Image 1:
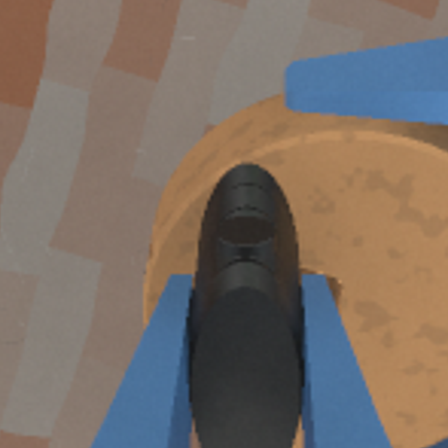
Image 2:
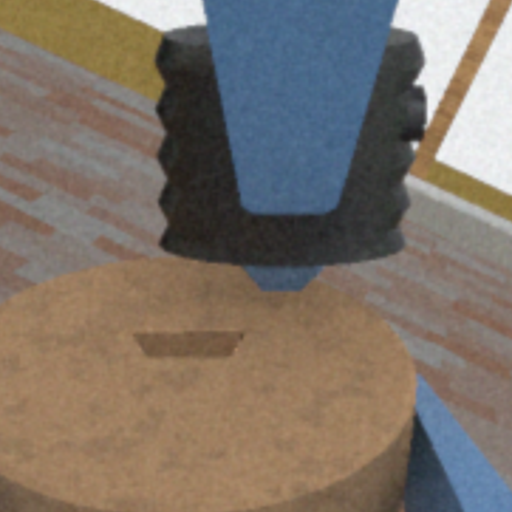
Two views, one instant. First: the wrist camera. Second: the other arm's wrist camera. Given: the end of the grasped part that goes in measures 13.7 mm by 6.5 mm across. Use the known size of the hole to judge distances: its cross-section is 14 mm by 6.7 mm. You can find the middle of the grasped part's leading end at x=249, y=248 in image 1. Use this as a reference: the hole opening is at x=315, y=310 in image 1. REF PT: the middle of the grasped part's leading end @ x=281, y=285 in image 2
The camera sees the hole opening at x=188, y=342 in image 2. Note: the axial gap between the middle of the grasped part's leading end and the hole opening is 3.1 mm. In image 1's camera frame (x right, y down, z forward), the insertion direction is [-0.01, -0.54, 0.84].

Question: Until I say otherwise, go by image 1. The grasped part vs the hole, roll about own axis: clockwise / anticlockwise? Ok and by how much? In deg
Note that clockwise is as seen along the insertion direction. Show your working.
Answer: Across its tip, its midline runs from x=236, y=248 to x=261, y=248
Matched to the hole, that would run from x=236, y=248 to x=261, y=248
So it's rolled about 0°
=> 0 deg

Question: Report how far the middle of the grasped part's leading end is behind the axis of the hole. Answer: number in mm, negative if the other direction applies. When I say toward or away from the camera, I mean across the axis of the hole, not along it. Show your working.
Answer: Image 1: tip at x=249, y=248, hole at x=315, y=310
Image 2: tip at x=281, y=285, hole at x=188, y=342
Let g be the gap along the axis, d the offset away from image 1's camera, and s the offset to the right in image 1
s ≈ -8.9 mm
In image 1 it looks -8.9 mm out along the axis: 0.56 g + 0.83 d + 0.04 s = -8.9
In image 2 it looks 7.3 mm out along the axis: 0.86 g - 0.01 d - 0.51 s = 7.3
Solving: g = 3.1 mm, d = -12.4 mm
=> -12.4
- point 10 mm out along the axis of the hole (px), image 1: x=317, y=351
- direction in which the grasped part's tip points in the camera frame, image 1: [-0.01, -0.54, 0.84]
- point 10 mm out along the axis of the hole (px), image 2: x=187, y=270
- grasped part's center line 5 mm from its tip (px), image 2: x=282, y=250
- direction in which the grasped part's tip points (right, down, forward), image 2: [-0.01, 0.83, 0.55]
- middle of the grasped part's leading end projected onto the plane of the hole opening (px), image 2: x=280, y=305
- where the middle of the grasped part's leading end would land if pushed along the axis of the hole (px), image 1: x=249, y=237
